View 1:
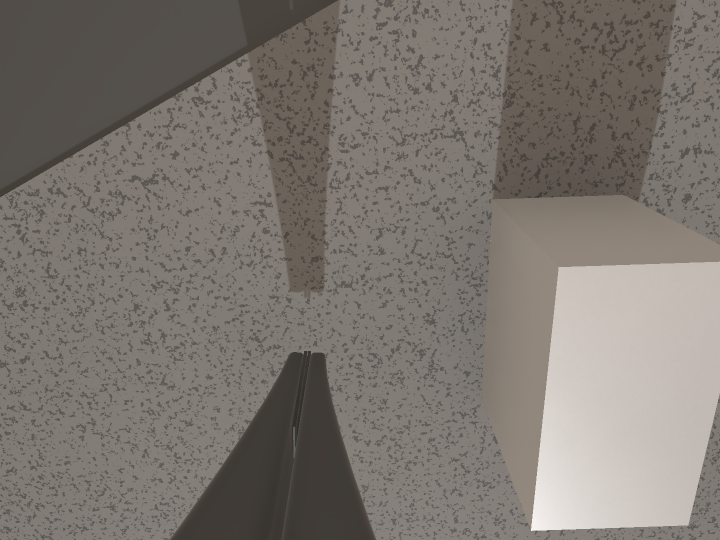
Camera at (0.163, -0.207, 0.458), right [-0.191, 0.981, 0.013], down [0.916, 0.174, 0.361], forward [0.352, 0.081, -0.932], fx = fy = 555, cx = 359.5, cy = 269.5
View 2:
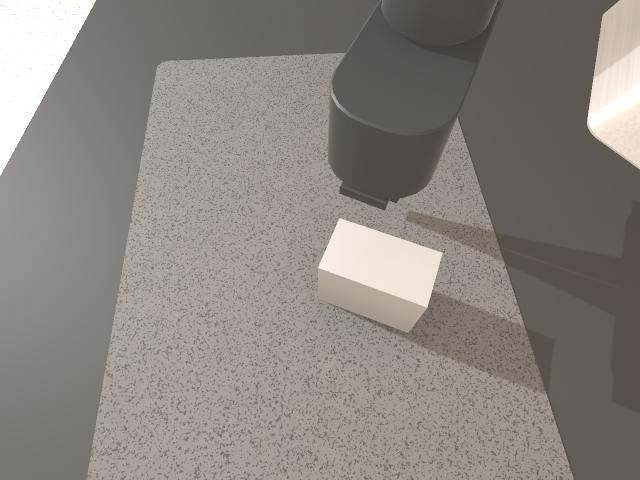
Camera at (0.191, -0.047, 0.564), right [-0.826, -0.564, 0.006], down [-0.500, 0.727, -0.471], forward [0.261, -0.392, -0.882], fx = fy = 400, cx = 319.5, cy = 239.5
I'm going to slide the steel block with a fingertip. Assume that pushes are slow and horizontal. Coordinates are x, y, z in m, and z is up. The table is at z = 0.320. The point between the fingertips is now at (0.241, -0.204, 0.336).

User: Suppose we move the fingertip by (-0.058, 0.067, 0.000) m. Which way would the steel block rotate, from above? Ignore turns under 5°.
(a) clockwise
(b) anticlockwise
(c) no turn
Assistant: a

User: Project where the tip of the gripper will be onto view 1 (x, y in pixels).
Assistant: (638, 211)

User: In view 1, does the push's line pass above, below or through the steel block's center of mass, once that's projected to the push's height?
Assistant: Above it

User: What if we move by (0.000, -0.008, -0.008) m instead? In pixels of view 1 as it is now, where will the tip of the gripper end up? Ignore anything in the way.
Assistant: (282, 360)

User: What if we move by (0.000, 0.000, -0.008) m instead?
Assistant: (310, 366)

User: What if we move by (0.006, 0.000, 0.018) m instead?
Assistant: (297, 448)

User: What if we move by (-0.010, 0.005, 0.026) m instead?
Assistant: (331, 414)
